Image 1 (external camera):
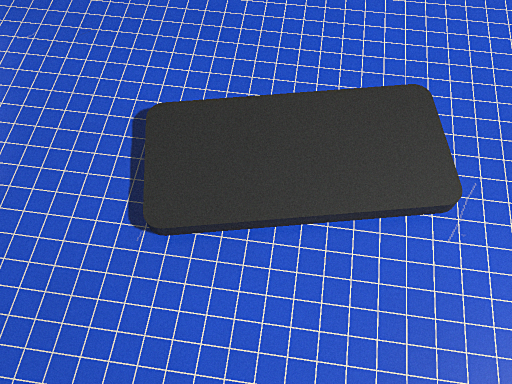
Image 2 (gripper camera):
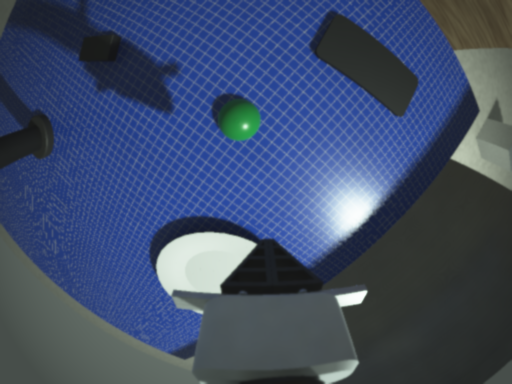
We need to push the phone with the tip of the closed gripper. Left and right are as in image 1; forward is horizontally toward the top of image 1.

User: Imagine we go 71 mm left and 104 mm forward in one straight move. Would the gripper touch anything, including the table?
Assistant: No.
